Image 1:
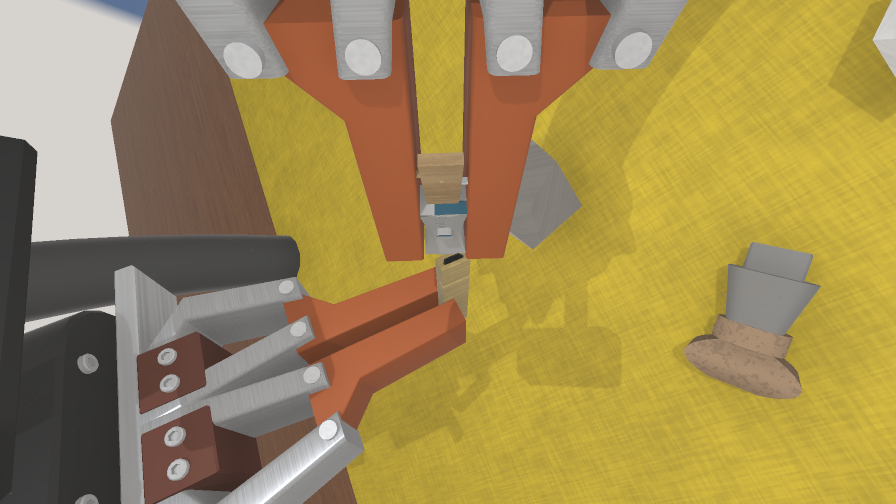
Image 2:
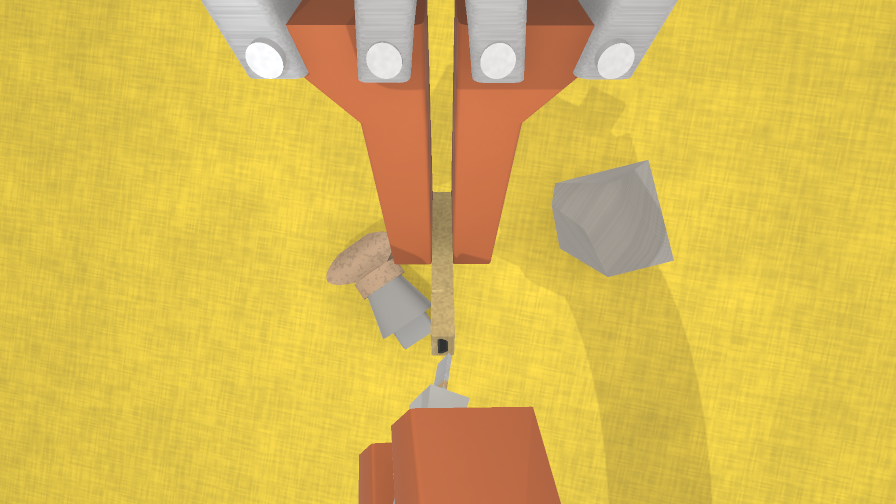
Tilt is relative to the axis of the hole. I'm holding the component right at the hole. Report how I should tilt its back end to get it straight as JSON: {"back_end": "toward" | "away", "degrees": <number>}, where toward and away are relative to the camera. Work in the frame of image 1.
{"back_end": "away", "degrees": 10}
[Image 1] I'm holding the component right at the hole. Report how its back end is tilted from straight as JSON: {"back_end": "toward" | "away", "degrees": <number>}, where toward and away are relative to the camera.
{"back_end": "toward", "degrees": 10}
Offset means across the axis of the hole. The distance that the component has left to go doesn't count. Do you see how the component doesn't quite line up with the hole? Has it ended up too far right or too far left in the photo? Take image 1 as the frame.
It's ended up too far left.
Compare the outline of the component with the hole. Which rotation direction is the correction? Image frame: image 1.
Counterclockwise
